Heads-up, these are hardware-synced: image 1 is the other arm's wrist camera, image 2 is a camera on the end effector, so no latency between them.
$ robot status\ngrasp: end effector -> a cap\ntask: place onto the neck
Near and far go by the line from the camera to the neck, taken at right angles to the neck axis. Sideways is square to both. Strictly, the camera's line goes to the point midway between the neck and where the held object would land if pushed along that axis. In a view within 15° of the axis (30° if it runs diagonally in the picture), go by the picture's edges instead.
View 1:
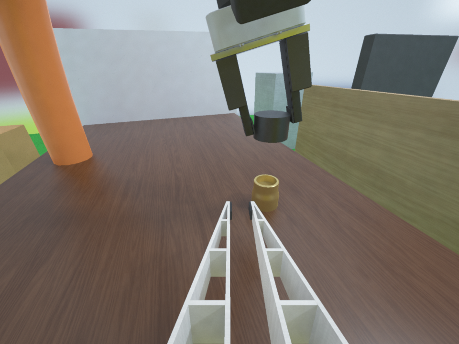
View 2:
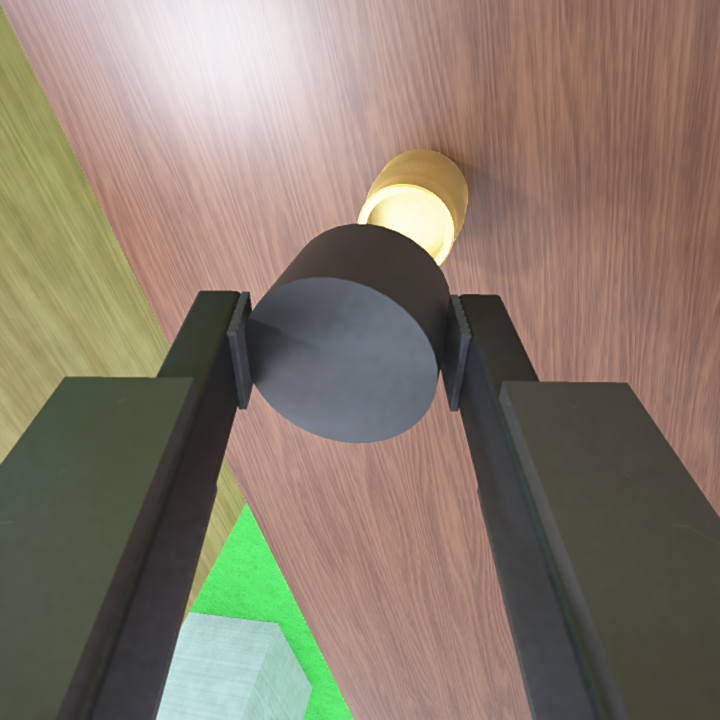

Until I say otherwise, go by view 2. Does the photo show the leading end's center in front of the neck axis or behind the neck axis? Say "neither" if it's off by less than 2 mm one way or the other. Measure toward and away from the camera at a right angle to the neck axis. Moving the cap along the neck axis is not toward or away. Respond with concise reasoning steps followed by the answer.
View 2: leading end at (367, 303), neck at (404, 234)
View 1: leading end at (270, 137), neck at (266, 180)
Let g be the gap along the axis, d the offset away from view 2's camera, and s the offset to the right in view 2
s ≈ -1.2 mm
In view 2 it looks 18.3 mm out along the axis: 0.4 g + 0.92 d + 0.01 s = 18.3
In view 1 it looks 51.5 mm out along the axis: 0.86 g + 0.5 d + 0.05 s = 51.5
Solving: g = 64.7 mm, d = -8.2 mm
Answer: in front

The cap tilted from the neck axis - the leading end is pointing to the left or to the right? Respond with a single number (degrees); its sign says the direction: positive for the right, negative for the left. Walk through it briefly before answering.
Leading end at (367, 303)
20 mm back along its center line: (346, 349)
If it were straight, that would be at (346, 349)
The difference has a component of 0.0 px to the left
At about 4.75 px/mm, that's 0.0 / 4.75 = 0.0 mm
Its back end leans asin(0.0 / 20) = 0° that way
Answer: 0
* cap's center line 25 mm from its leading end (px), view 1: (271, 115)
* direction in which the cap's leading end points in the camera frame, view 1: [0.02, 0.88, 0.47]
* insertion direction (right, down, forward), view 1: [0.02, 0.88, 0.47]
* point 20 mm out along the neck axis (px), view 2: (393, 257)
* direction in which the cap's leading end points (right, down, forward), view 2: [0.24, -0.56, 0.79]
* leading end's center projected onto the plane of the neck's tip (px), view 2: (410, 213)
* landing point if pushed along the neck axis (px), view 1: (266, 183)

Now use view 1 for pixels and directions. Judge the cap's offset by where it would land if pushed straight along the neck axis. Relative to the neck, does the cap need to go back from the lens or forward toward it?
Back from the lens, 7.8 mm.

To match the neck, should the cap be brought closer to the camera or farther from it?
Farther
